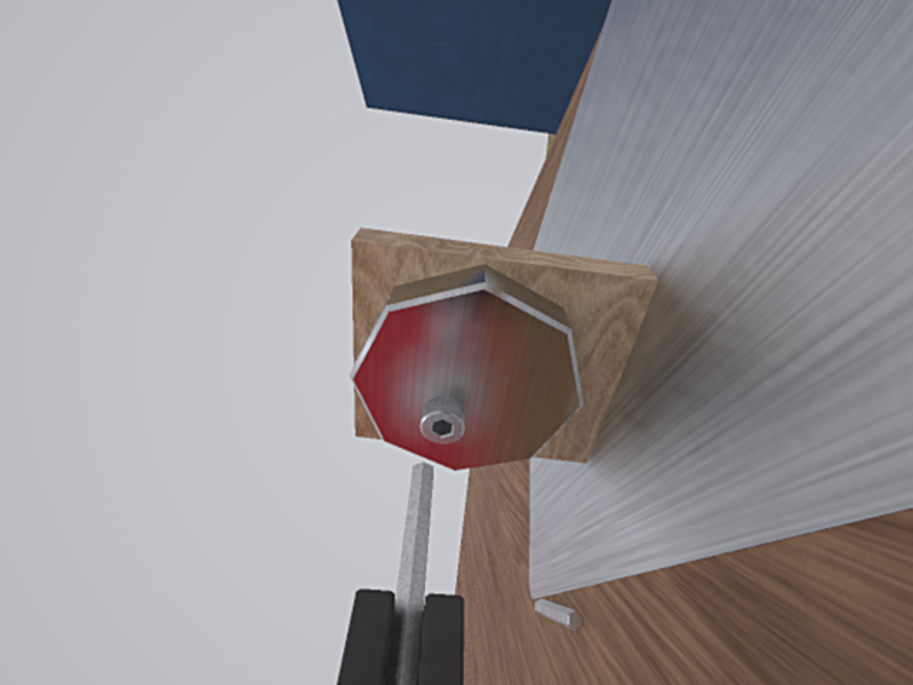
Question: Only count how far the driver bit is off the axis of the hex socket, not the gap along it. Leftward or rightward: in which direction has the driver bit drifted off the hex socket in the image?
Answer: Leftward
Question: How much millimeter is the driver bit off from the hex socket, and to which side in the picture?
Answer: 3.7 mm to the left
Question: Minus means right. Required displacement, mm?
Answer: -3.7 mm
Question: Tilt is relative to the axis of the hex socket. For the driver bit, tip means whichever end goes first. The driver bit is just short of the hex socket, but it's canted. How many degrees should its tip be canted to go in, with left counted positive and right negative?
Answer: -2°
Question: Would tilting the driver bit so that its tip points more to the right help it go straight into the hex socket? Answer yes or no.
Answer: yes
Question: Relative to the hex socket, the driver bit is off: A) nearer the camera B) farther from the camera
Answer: A
